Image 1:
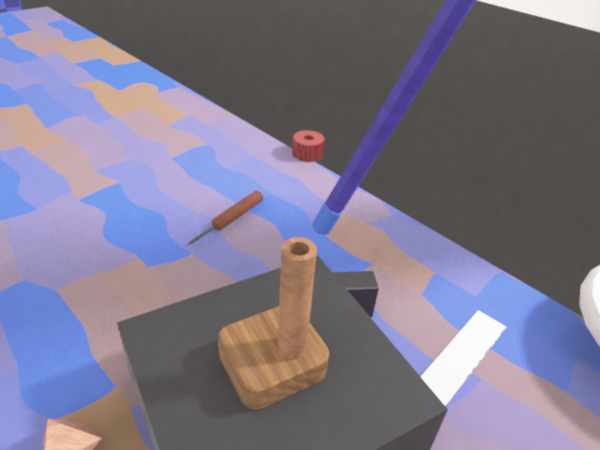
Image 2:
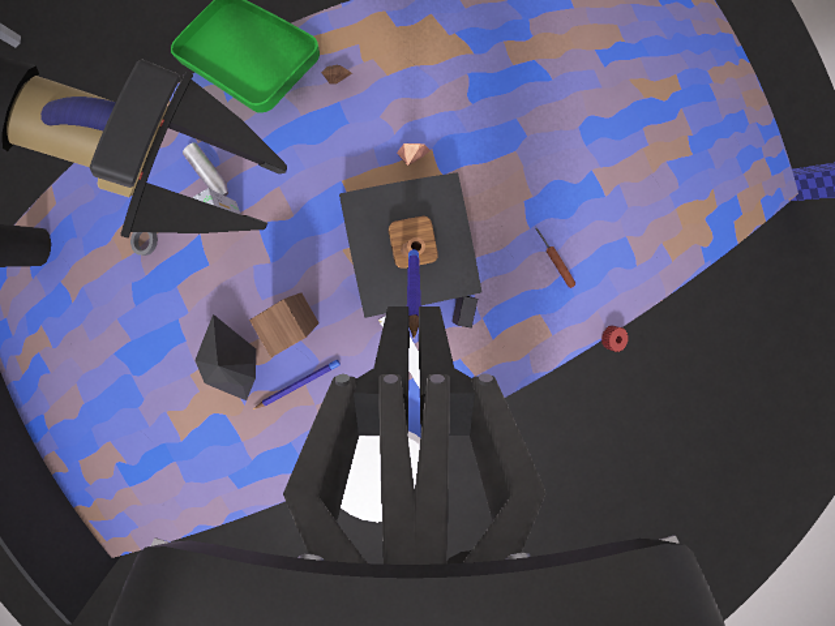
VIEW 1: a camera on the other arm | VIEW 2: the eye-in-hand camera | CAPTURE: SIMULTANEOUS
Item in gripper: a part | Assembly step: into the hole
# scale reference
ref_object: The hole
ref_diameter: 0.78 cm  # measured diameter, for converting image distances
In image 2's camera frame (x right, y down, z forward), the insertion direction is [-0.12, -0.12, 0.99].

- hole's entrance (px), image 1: [299, 248]
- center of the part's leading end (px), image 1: [319, 229]
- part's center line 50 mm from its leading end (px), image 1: [391, 113]
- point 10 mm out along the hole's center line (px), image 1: [300, 228]
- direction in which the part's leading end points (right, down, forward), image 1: [-0.41, 0.72, 0.56]
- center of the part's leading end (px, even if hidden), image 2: [413, 254]
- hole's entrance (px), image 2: [416, 246]
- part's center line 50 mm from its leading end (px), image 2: [413, 281]
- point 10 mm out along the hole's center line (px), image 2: [418, 245]
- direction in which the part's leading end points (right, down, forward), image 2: [-0.01, -0.45, 0.89]
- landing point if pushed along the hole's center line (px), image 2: [412, 254]
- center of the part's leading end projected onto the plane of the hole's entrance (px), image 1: [317, 251]
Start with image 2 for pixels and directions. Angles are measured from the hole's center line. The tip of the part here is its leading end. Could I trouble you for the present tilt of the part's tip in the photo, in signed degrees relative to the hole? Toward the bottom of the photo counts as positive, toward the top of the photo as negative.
-20°
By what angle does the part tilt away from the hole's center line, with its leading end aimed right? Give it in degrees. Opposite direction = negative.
6
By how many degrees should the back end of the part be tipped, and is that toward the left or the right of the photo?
6°, toward the right.
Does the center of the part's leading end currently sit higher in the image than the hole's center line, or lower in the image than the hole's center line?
lower
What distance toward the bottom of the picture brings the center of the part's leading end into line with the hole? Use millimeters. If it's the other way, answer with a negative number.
-6.3
